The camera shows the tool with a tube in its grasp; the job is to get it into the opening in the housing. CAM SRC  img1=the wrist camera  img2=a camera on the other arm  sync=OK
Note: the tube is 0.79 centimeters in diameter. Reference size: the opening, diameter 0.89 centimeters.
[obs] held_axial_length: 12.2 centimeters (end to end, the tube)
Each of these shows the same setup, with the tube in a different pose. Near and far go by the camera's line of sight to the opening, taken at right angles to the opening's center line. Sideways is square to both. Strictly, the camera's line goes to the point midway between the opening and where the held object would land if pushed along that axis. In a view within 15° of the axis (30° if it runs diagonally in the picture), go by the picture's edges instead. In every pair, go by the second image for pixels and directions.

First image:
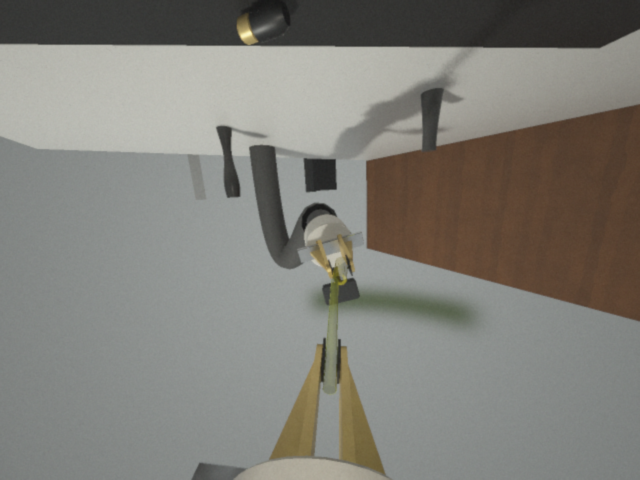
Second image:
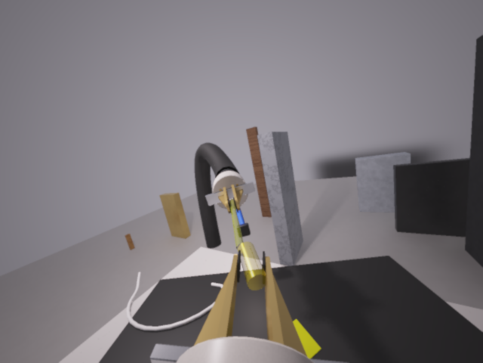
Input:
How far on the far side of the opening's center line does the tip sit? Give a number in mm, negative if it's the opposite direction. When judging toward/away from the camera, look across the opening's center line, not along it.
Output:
-1

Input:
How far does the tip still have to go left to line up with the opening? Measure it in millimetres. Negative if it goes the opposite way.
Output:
-5

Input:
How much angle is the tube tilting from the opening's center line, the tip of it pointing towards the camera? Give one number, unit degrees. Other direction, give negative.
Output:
7.0

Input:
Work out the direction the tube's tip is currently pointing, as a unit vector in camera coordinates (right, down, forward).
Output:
[0.12, 0.25, -0.96]

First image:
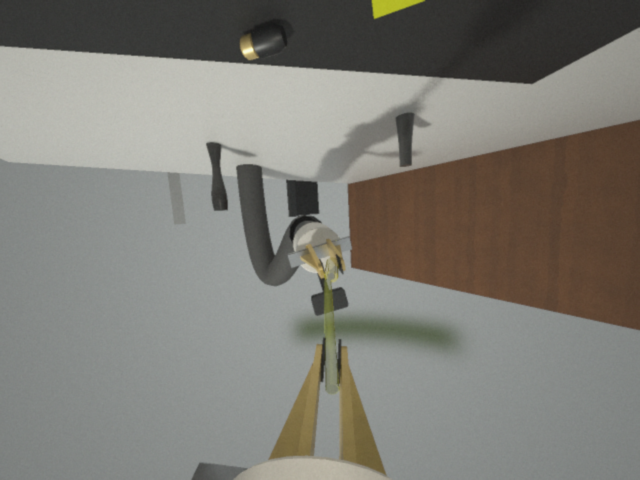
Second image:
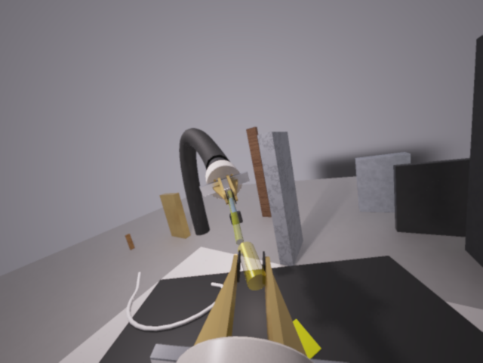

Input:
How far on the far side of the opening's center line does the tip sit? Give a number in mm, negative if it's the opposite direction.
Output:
-3

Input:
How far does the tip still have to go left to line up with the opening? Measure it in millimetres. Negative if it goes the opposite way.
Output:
-3

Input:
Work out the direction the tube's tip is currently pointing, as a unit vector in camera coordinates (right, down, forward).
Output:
[0.15, 0.34, -0.93]

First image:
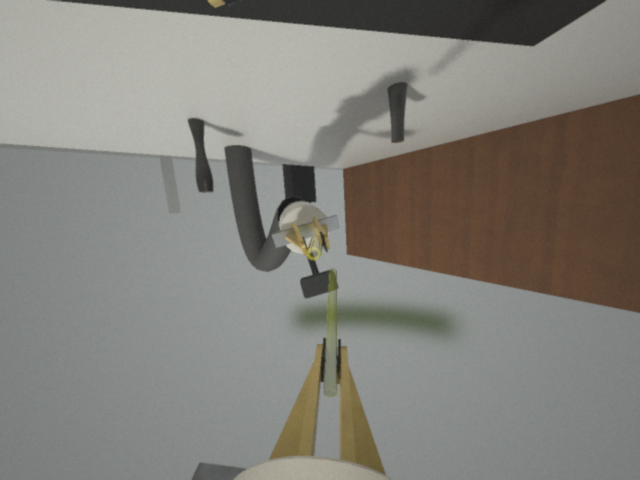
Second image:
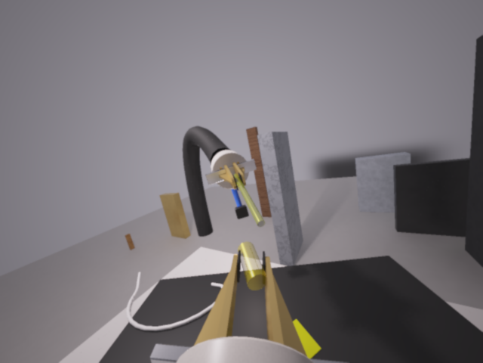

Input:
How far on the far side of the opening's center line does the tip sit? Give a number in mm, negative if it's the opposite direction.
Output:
-15

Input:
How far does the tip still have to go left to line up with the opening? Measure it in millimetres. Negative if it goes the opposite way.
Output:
23

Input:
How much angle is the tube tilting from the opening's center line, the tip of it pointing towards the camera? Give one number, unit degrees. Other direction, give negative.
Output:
-4.4

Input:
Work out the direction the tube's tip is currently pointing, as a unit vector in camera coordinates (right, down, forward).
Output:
[0.23, 0.41, -0.88]

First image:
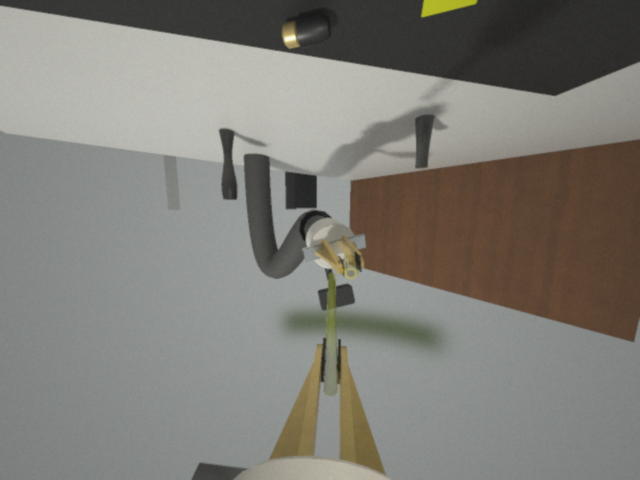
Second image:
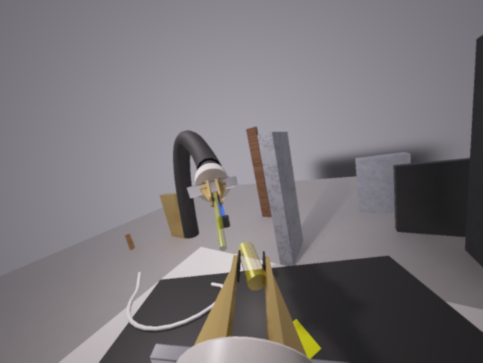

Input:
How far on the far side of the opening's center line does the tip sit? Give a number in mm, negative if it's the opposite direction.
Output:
2

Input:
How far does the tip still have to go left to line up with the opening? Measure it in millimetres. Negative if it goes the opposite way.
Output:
-21

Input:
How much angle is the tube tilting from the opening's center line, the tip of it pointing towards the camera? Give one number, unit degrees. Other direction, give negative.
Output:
-2.7

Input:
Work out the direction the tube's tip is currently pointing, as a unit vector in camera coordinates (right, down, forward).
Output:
[0.21, 0.38, -0.90]

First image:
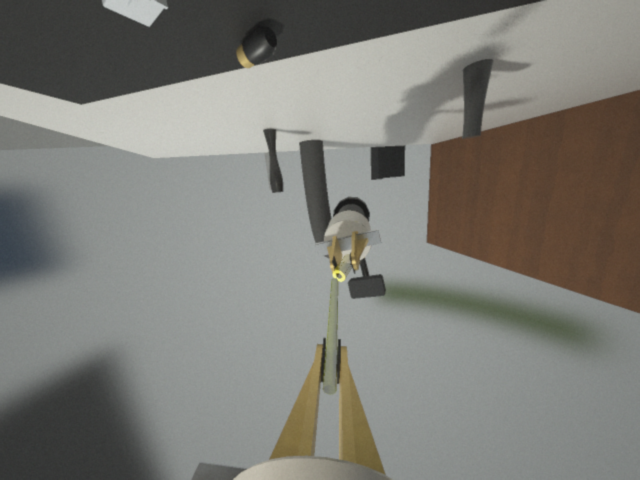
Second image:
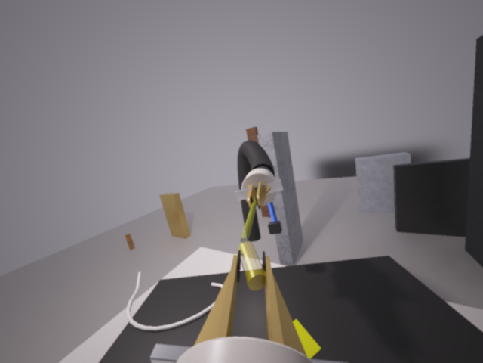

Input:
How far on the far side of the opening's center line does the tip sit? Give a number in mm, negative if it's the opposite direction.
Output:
3

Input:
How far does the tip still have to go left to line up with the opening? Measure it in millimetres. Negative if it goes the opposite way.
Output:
1

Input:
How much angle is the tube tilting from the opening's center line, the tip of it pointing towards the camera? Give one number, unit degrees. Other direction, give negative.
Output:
11.2

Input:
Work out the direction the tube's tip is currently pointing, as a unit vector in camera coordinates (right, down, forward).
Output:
[-0.19, 0.27, -0.94]
